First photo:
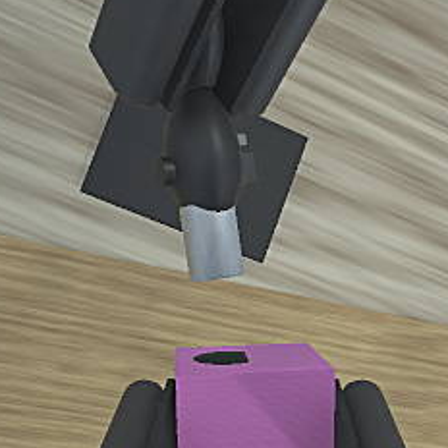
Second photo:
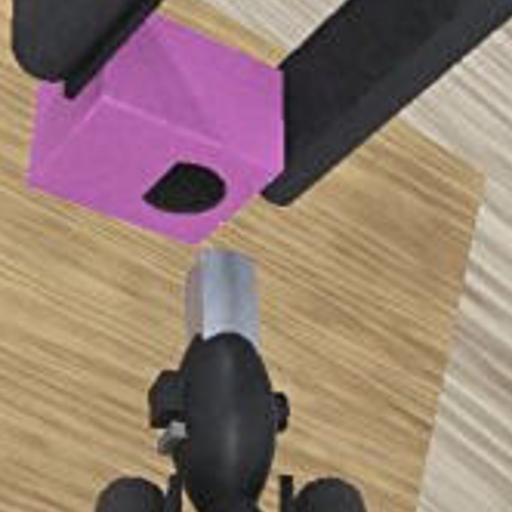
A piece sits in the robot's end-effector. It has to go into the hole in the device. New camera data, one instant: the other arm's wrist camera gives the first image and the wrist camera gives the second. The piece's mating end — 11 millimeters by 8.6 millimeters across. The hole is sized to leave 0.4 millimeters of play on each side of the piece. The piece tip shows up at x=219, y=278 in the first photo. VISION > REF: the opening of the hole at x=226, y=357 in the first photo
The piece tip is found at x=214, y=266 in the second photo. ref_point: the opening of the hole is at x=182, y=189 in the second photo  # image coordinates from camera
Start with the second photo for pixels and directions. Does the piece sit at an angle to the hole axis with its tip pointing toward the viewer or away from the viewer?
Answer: Toward
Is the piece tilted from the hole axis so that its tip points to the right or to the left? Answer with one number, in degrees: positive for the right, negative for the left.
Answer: -3
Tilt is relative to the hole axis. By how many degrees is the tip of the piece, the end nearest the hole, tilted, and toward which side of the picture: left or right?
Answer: 3° to the left
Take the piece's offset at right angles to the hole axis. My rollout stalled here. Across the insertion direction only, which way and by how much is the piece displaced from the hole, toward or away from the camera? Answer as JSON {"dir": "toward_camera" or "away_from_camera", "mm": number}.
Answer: {"dir": "toward_camera", "mm": 5.3}
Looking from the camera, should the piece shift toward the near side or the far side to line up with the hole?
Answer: Far side
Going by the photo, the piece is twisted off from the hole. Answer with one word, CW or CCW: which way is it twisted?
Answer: CCW
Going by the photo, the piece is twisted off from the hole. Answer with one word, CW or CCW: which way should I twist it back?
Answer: CW
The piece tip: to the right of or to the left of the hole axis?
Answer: Right
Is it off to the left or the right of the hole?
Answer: right
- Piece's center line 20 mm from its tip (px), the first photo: x=203, y=170
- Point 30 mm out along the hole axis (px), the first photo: x=222, y=204
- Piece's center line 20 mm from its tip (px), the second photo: x=221, y=407
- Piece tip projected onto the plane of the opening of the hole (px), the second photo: x=216, y=168
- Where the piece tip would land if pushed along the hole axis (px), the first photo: x=221, y=365
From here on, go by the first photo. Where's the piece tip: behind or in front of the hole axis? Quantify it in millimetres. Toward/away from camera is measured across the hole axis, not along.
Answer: 7.1 mm in front
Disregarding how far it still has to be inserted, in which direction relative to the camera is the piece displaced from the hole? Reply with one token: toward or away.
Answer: toward
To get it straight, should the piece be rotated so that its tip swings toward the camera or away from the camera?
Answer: Away from the camera
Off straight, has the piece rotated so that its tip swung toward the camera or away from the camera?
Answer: Toward the camera
